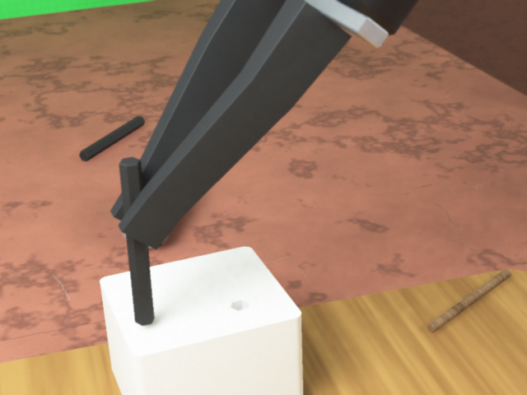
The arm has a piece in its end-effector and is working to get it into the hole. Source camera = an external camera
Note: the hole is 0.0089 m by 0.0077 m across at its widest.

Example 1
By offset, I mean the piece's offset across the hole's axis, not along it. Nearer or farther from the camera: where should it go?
farther
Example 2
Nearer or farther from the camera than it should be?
nearer
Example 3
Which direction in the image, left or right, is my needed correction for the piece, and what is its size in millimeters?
Right, 40 mm
